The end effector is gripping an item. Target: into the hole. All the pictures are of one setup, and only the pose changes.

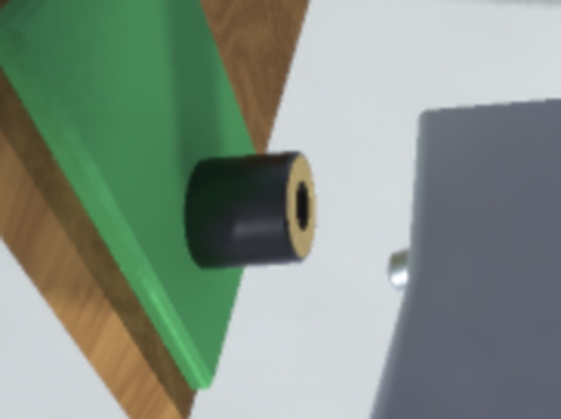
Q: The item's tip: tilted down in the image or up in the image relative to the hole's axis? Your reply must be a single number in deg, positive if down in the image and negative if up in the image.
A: 15
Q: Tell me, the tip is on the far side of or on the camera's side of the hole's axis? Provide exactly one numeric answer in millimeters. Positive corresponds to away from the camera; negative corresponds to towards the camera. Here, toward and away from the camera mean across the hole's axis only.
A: 7
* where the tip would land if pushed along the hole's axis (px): [318, 281]

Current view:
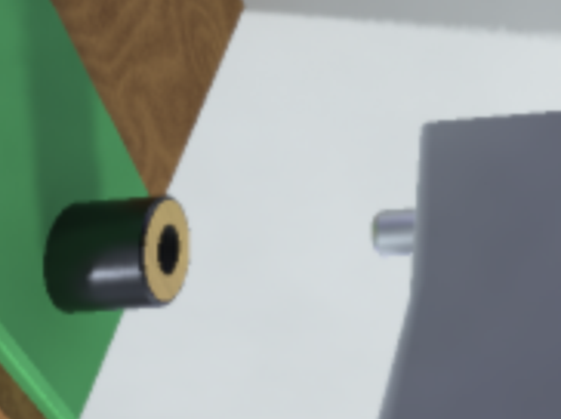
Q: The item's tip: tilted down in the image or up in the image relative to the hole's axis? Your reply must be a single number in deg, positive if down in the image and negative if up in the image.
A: 0
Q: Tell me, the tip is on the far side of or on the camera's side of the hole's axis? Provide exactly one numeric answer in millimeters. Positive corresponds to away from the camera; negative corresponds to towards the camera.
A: 0
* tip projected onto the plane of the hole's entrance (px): [168, 249]

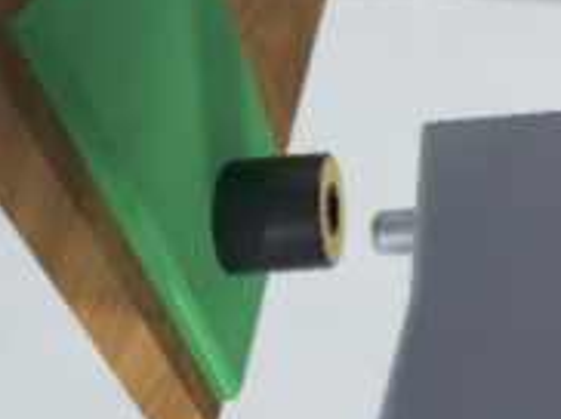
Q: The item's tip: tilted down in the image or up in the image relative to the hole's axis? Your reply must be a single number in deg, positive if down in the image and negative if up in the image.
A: 0
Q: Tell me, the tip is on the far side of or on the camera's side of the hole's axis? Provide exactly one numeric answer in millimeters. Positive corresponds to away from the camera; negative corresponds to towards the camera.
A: 5
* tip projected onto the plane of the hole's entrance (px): [343, 236]

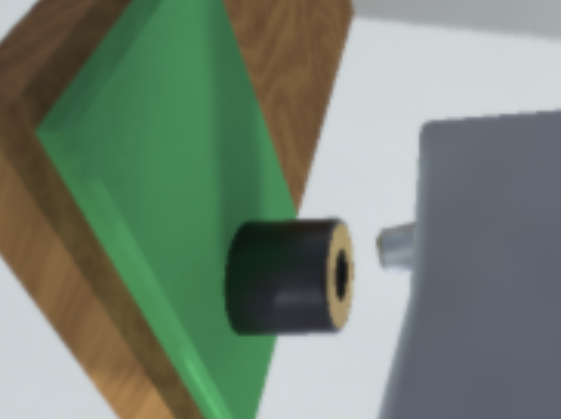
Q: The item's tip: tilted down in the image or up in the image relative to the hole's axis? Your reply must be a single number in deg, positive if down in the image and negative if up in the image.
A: 10
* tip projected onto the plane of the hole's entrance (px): [340, 254]

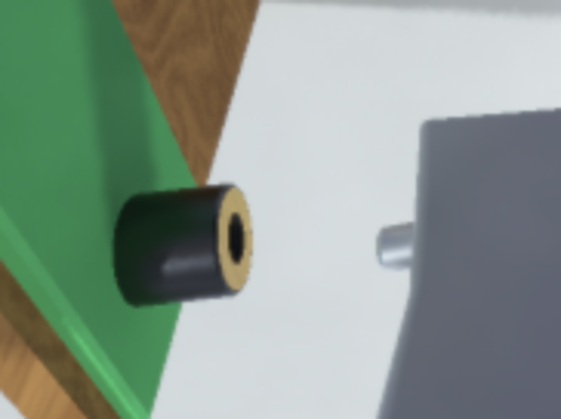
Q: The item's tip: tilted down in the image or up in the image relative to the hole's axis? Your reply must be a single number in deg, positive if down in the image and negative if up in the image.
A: 4
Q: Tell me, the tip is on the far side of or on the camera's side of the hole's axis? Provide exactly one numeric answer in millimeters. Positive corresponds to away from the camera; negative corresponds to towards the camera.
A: 3
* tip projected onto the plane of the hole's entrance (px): [243, 266]

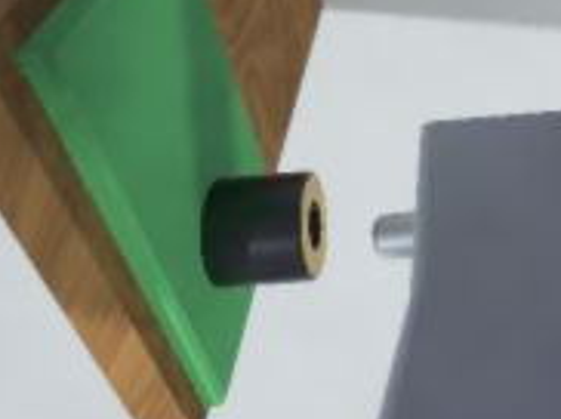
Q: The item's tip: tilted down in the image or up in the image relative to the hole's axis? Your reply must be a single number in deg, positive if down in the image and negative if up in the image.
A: 1
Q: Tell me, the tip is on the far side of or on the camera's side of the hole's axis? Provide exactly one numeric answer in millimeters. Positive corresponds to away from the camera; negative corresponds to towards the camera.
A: 0
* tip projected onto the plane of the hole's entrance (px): [314, 242]

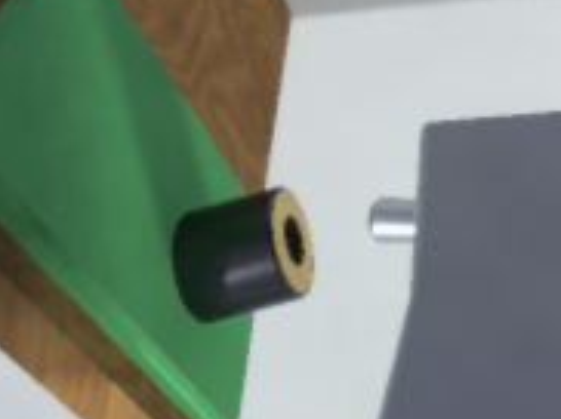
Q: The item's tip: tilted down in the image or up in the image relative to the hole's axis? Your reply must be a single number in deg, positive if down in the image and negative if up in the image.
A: -16
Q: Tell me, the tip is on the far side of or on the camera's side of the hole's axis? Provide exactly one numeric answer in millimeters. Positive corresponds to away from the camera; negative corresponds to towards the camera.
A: 5
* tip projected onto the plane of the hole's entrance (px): [307, 237]

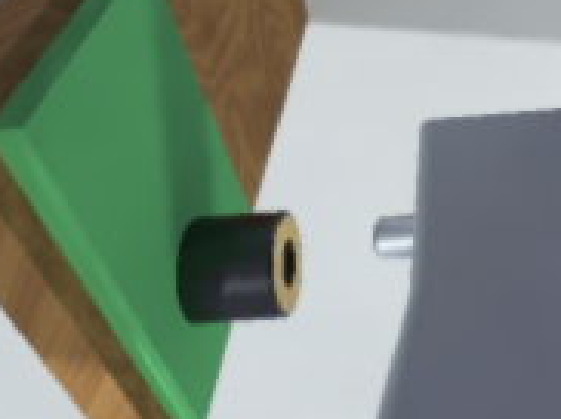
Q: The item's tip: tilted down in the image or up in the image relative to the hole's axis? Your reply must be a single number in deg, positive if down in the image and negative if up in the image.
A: 2
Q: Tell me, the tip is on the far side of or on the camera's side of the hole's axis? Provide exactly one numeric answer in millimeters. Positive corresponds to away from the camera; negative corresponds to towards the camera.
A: -3
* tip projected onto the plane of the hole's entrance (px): [281, 246]
